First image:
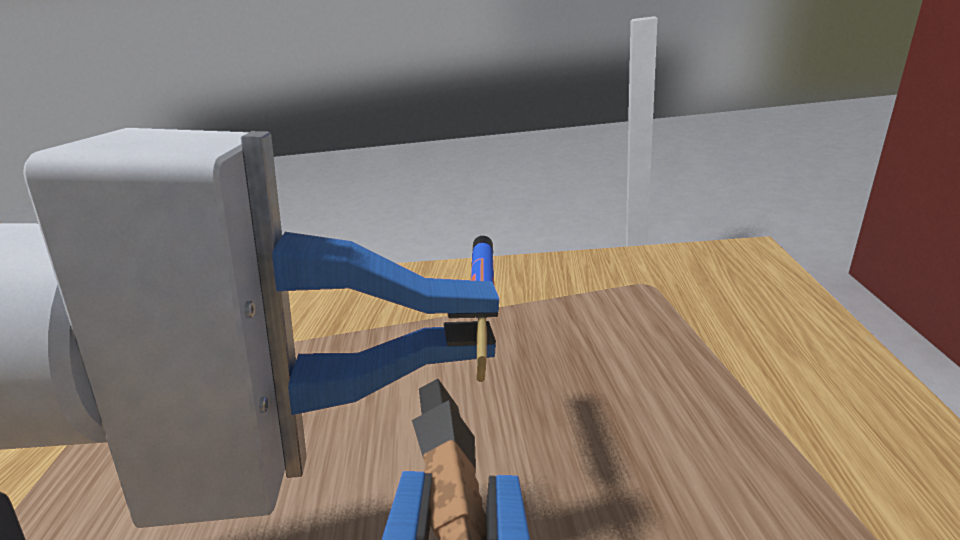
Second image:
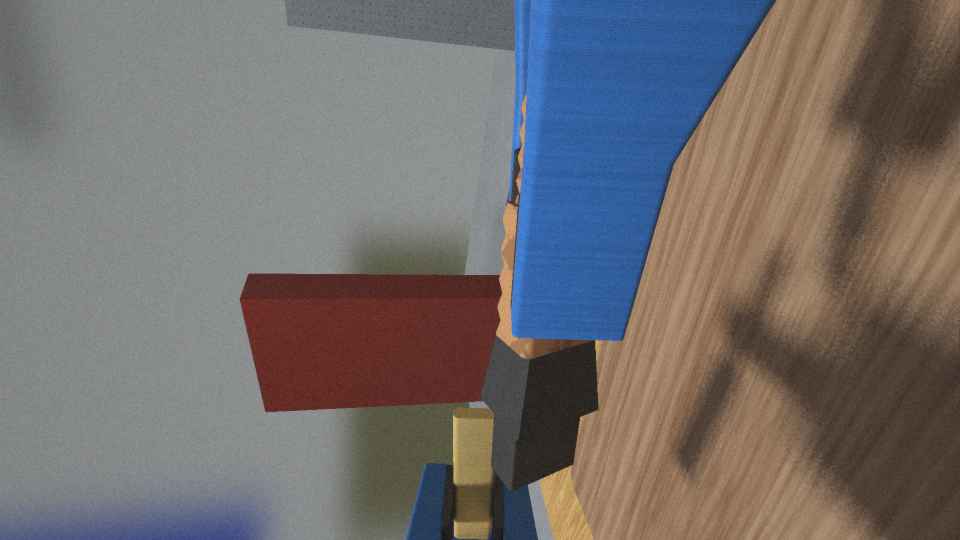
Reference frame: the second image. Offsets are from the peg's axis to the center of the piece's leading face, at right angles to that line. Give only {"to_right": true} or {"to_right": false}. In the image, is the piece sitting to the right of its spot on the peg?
{"to_right": true}
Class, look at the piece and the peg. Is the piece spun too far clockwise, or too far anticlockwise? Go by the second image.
anticlockwise
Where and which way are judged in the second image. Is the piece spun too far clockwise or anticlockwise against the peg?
anticlockwise
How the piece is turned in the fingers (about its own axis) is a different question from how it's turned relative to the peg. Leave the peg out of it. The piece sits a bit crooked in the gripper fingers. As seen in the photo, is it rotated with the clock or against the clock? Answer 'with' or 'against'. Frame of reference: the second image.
against
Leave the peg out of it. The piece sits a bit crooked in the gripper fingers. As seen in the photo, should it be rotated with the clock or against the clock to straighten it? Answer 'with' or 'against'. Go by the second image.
with
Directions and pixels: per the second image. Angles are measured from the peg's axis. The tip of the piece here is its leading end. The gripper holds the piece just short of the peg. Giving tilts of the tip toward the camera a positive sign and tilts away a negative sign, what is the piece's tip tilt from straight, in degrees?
+11.1°
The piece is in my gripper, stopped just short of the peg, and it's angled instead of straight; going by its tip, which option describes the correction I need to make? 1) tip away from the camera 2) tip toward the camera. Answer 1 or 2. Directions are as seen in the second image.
1
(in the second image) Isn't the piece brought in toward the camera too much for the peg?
Yes
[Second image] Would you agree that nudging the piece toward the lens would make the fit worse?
Yes
